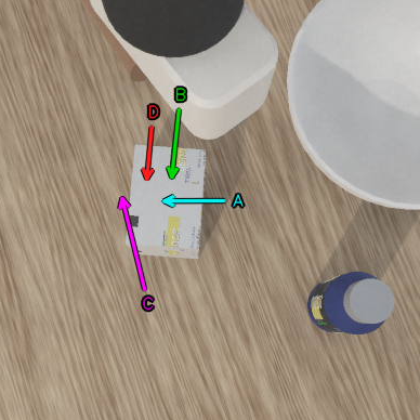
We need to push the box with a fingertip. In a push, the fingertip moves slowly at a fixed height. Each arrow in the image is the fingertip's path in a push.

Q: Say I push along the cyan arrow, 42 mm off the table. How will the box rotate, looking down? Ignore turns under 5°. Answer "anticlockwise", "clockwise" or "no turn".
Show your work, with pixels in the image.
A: The push goes from [224, 200] to [164, 201].
In the image, it goes mostly left.
The center of mass is at [168, 205]. Projected to the push's height, it's at [167, 201].
The push's line passes through the center of mass.
Pushing left, through the center of mass, slides it with almost no turn.
Answer: no turn
